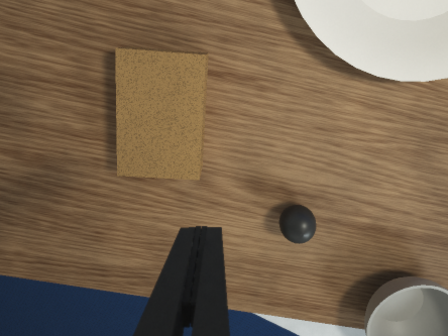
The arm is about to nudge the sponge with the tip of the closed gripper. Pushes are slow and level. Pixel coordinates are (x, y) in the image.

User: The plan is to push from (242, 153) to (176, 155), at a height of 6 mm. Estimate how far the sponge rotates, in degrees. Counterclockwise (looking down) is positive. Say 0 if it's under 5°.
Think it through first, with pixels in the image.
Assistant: In the image, it goes mostly left.
The center of mass is at (163, 113).
The push's line passes below the center of mass.
Pushing left, below the center of mass, turns it clockwise.
Answer: -22
